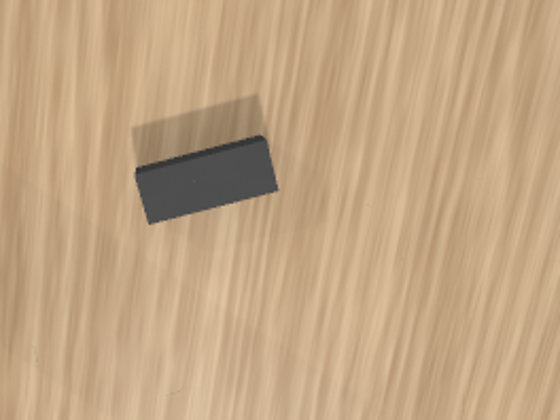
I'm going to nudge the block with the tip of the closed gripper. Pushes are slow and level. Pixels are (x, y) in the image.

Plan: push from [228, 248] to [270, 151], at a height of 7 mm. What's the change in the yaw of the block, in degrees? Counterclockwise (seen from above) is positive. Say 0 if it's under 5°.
33
